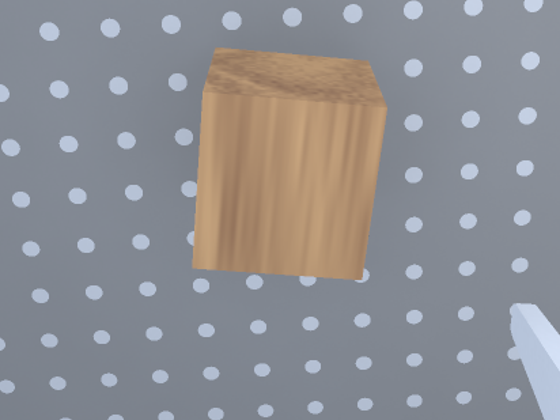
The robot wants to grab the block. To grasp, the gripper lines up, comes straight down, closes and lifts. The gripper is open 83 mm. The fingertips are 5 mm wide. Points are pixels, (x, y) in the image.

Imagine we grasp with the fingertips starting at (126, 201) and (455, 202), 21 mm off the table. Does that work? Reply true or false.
true
